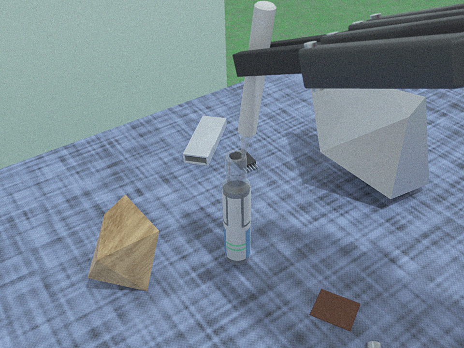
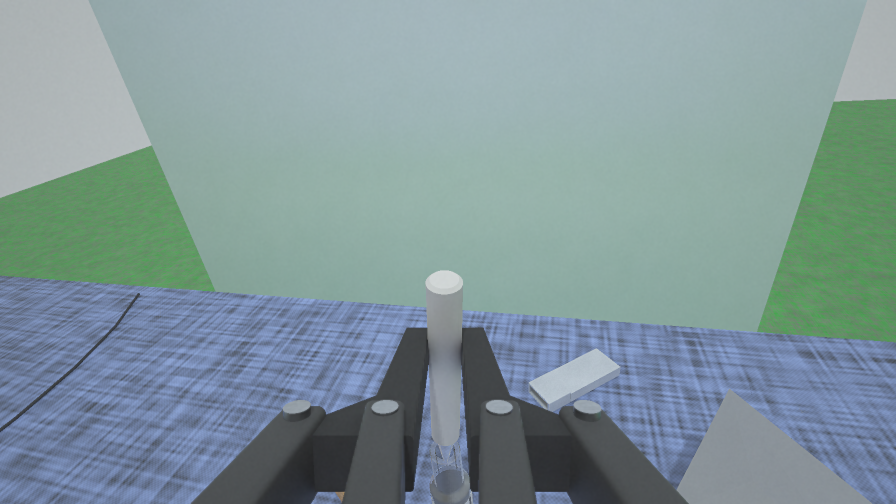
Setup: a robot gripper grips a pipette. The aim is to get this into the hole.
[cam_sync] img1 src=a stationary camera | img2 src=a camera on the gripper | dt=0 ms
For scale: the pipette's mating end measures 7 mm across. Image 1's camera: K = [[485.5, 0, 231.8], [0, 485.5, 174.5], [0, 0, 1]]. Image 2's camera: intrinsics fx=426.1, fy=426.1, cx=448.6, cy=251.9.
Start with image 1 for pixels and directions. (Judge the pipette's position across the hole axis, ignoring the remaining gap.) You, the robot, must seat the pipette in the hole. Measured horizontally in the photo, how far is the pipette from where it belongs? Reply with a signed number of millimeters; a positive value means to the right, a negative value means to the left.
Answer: +3.8 mm

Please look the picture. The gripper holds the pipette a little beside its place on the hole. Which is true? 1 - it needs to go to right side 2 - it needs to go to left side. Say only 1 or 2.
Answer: 2

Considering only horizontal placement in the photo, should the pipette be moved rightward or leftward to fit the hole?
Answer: It should be moved leftward.

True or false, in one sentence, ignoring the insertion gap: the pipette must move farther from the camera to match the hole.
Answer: True, it must move farther from the camera.

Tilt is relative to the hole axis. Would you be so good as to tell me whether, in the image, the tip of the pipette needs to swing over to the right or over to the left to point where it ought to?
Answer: It needs to swing 7° over to the right.
